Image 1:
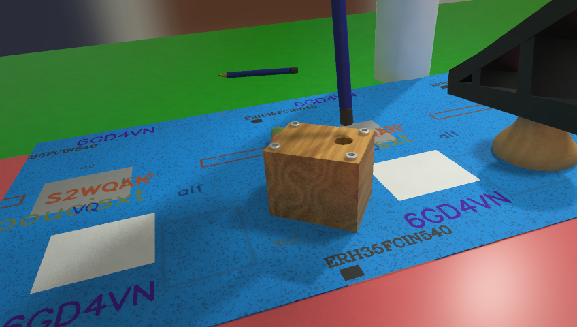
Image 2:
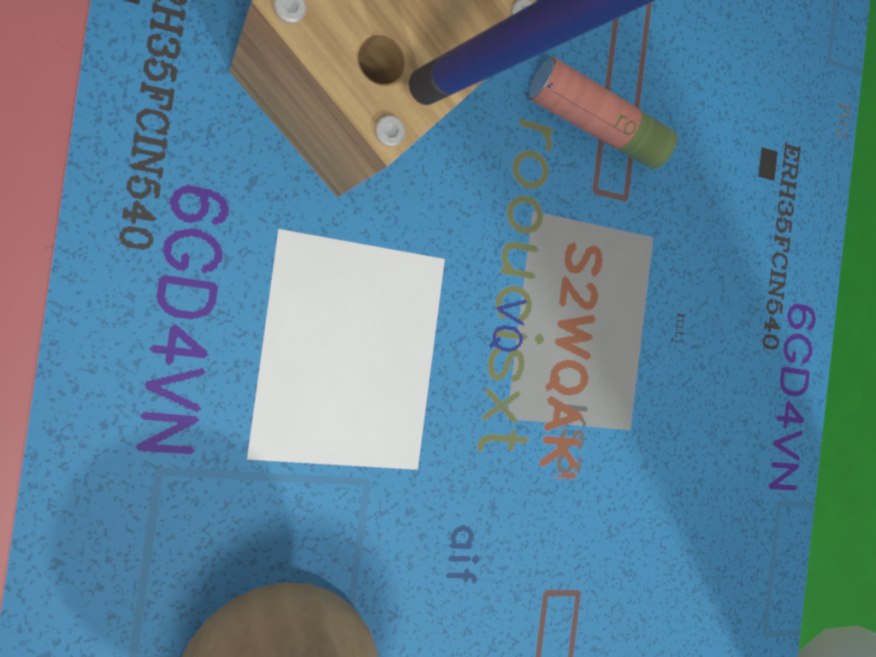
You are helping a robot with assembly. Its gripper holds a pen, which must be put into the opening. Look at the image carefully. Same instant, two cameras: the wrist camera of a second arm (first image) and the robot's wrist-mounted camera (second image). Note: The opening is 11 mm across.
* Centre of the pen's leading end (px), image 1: [346, 124]
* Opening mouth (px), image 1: [343, 140]
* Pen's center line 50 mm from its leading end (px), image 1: [341, 40]
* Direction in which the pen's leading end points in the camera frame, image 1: [0.12, 0.93, 0.35]
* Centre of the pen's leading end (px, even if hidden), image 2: [422, 87]
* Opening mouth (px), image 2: [382, 58]
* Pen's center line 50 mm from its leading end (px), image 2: [576, 8]
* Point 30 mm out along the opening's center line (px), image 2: [430, 5]
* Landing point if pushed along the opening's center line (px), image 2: [413, 95]
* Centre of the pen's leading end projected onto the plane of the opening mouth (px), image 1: [346, 133]
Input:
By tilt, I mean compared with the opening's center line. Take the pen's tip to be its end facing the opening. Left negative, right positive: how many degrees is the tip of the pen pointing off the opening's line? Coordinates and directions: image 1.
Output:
4°
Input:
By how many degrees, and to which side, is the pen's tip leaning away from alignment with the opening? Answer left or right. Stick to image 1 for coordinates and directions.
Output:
4 degrees, right
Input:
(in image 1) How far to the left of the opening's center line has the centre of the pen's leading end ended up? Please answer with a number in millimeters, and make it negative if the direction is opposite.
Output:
-2.2
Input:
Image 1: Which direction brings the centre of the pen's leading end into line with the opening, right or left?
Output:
Left
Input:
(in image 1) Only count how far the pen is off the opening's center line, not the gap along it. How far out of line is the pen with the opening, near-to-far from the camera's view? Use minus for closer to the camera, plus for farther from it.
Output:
+10.2 mm
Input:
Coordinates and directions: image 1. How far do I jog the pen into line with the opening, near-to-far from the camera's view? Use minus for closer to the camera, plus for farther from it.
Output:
-10.2 mm
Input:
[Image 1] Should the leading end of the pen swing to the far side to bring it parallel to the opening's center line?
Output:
Yes
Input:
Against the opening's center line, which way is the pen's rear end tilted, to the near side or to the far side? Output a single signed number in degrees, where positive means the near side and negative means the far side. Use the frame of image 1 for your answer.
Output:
-8
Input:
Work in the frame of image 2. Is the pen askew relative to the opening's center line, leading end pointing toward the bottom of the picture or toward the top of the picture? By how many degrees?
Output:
Up, 1°
